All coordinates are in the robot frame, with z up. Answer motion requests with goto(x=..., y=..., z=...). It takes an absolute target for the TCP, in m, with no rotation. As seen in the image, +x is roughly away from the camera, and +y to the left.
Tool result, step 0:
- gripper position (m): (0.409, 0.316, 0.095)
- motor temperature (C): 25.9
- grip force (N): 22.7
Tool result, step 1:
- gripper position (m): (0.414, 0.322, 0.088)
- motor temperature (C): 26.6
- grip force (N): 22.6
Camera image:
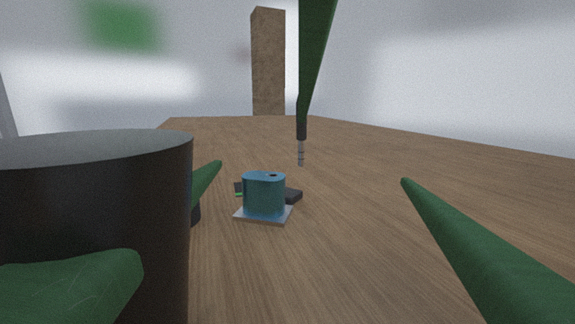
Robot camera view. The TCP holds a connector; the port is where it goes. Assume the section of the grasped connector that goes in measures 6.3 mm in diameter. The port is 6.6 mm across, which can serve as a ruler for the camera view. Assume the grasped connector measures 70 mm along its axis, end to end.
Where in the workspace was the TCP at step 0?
(0.409, 0.316, 0.095)
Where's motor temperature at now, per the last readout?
26.6 C
